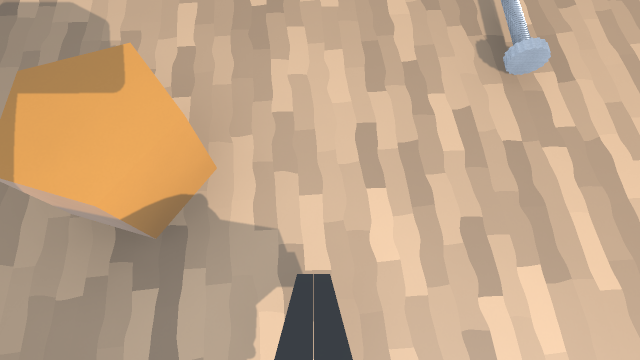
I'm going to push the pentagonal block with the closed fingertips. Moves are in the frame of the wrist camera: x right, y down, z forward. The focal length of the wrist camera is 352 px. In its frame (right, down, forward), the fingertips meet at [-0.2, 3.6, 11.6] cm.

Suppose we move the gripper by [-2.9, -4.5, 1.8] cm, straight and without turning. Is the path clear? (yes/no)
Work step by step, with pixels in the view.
Path of the gripper's tip: [313, 288] to [237, 155]
Height above the table: 2.1 cm to 2.1 cm
Nothing is in the way.
Answer: yes
